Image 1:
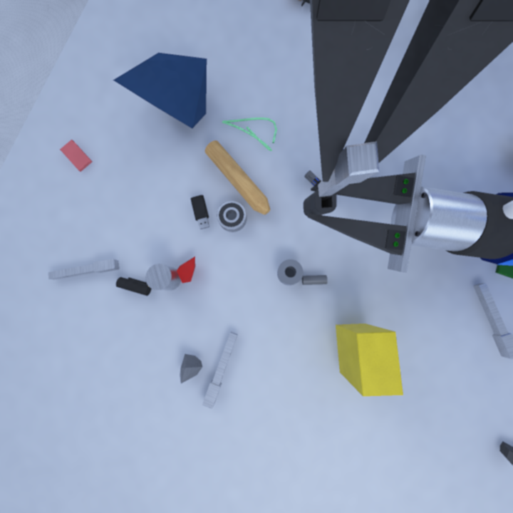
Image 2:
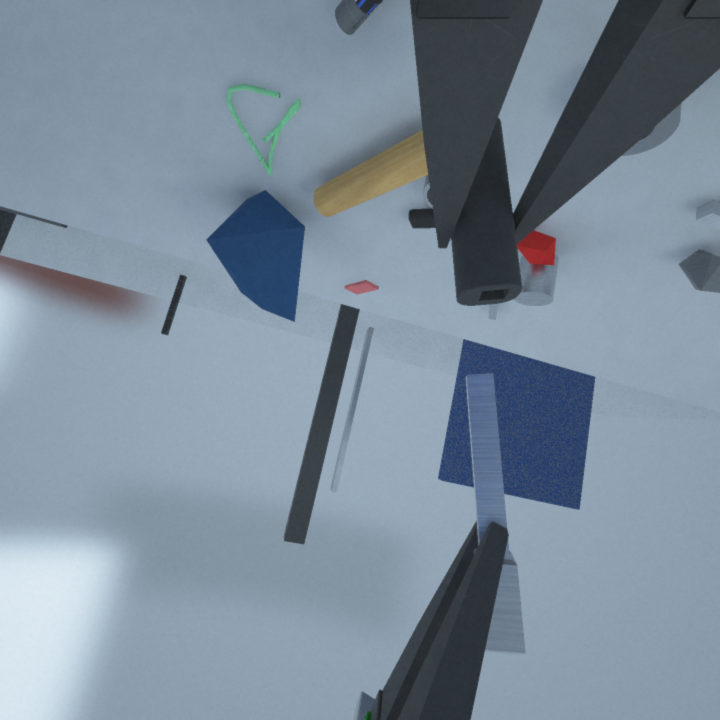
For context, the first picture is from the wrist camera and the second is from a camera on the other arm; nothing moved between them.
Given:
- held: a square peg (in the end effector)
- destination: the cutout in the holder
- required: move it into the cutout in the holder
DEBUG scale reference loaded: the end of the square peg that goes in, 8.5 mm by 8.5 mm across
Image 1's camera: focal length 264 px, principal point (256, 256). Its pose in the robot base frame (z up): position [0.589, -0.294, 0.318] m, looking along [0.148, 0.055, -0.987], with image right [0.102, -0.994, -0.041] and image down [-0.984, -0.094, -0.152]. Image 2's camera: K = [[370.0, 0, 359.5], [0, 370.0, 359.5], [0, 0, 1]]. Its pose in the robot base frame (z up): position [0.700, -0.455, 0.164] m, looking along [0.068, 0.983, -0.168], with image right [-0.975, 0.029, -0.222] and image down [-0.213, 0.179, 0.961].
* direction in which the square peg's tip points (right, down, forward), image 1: [0.07, -0.10, 0.99]
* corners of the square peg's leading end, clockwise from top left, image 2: (466, 374), (493, 373), (490, 376), (465, 377)
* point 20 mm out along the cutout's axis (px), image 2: (500, 352)
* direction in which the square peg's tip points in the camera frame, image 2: [-0.03, -0.98, 0.18]
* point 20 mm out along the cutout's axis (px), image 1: (333, 199)
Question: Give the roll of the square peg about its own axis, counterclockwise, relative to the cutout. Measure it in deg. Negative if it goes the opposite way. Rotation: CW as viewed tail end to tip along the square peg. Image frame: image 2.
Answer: 3.0
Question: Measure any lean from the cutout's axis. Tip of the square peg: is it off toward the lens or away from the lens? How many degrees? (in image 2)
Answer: Toward the lens, 2.0°
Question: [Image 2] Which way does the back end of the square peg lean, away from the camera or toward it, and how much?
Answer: Away from the camera, 2.0 degrees.
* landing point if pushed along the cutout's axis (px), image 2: (472, 304)
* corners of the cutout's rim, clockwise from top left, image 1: (321, 197), (332, 196), (332, 207), (321, 208)
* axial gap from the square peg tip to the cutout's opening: 25.9 mm
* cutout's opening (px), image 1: (326, 202)
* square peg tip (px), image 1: (324, 190)
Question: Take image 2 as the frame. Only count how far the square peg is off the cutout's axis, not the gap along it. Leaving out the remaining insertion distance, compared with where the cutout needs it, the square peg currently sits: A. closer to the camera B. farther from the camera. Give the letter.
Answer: B
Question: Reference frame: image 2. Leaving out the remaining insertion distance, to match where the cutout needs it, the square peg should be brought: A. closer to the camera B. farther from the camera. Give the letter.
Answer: A
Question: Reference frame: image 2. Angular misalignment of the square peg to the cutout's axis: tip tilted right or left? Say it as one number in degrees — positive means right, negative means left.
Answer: 0.7
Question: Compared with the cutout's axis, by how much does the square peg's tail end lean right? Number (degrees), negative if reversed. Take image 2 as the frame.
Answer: -0.7
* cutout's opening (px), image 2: (493, 295)
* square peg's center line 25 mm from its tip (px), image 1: (332, 183)
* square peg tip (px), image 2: (478, 375)
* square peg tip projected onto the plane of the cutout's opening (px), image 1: (317, 194)
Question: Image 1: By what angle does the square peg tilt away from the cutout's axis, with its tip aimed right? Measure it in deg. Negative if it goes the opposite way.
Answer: 2.1
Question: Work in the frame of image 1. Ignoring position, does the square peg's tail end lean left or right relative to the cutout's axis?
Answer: left
